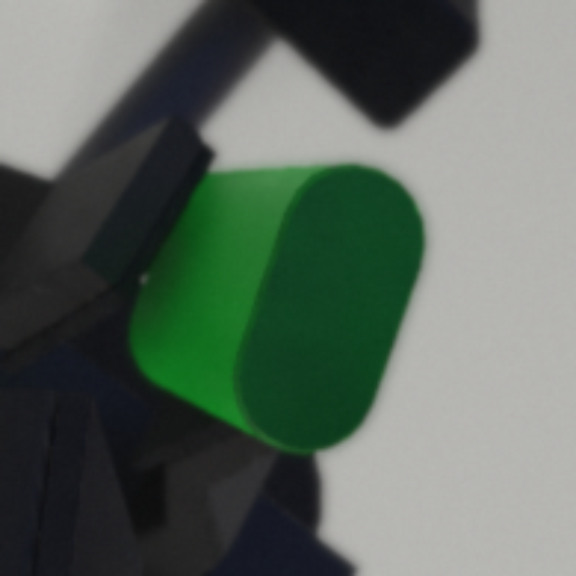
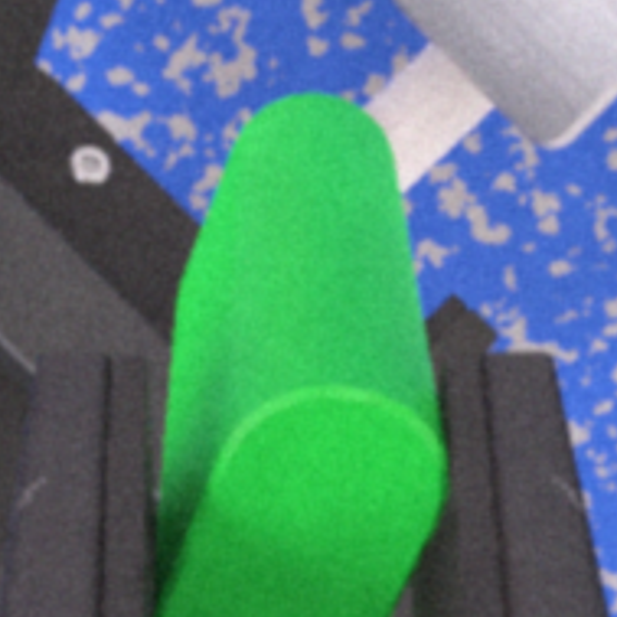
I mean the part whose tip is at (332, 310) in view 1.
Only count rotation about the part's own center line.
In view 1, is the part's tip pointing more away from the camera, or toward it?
Toward
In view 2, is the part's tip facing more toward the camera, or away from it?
Away
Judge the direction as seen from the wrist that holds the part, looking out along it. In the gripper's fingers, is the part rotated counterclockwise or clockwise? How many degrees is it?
19° clockwise
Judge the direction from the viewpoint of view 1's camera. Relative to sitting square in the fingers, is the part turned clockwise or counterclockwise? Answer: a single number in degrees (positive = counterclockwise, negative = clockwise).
19
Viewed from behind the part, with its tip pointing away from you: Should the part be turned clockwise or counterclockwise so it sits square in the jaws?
Counterclockwise
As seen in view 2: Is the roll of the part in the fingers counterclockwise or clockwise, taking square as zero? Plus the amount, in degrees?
19° clockwise
